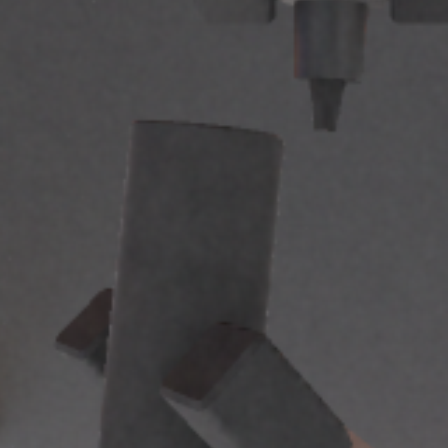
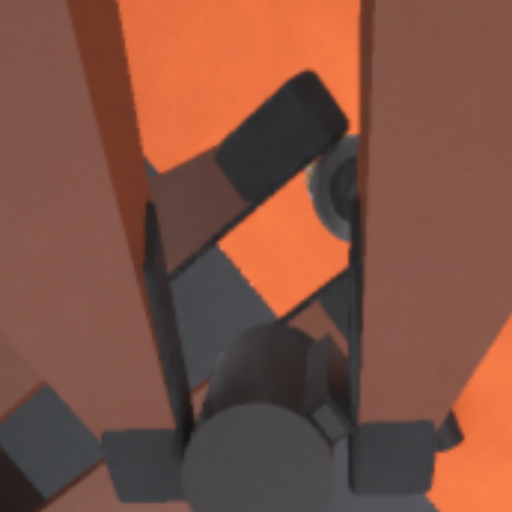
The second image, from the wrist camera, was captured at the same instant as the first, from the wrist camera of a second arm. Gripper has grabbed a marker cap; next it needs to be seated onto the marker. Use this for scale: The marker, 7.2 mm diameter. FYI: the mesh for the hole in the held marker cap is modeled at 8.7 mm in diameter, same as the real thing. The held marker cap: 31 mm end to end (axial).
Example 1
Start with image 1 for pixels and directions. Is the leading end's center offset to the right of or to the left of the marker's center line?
Left
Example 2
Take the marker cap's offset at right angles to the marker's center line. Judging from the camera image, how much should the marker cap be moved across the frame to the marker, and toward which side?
10.3 mm toward the right
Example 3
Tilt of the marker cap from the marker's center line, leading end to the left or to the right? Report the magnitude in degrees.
Right, 2.7°
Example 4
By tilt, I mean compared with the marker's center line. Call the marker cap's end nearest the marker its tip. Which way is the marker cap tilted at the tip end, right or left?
Right
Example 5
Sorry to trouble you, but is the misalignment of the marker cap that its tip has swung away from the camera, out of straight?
Yes
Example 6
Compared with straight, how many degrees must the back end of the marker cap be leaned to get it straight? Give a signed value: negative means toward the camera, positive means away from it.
+3.6°
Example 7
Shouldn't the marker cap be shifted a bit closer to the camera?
No
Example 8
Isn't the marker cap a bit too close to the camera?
Yes
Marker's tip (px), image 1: (324, 130)
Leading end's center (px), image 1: (209, 129)
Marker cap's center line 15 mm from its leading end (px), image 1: (190, 313)
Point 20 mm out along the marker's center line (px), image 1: (314, 335)
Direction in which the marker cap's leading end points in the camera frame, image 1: [0.09, -0.99, 0.05]
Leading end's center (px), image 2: (274, 383)
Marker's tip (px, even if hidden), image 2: (369, 195)
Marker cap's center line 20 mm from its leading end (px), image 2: (264, 440)
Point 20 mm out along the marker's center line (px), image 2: (382, 205)
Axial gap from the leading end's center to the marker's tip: 0.6 mm
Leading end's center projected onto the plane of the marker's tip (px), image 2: (274, 382)
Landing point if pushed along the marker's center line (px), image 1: (209, 121)
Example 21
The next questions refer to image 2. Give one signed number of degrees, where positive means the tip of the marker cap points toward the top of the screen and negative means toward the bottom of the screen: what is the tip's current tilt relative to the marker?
4.2
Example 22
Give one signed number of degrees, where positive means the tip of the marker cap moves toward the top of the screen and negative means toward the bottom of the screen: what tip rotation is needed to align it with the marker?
-4.2
